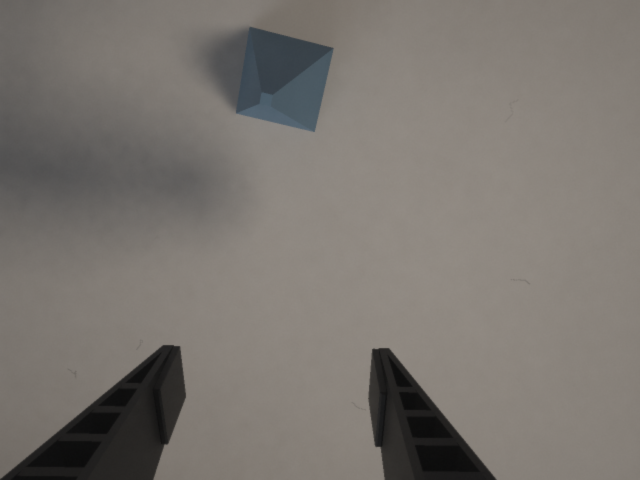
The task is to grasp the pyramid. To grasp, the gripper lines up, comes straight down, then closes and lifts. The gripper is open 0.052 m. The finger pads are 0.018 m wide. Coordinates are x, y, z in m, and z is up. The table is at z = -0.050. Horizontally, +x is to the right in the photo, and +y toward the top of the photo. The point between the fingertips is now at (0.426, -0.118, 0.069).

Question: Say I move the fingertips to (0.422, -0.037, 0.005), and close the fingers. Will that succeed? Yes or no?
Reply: Yes

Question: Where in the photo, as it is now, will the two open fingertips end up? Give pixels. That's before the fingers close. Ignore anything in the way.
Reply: (195, 54) and (349, 58)

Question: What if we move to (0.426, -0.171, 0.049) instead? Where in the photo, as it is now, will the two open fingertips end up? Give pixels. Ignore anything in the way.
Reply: (215, 454) and (358, 455)

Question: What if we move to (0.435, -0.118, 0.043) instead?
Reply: (232, 320) and (389, 322)

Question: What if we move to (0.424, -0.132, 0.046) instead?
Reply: (201, 361) and (354, 363)

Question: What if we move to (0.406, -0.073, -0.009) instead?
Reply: (174, 150) and (305, 153)

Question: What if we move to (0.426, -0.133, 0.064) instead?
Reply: (193, 401) and (366, 403)

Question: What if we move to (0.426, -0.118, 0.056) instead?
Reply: (195, 342) and (365, 345)

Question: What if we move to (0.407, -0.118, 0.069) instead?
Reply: (117, 371) and (303, 373)
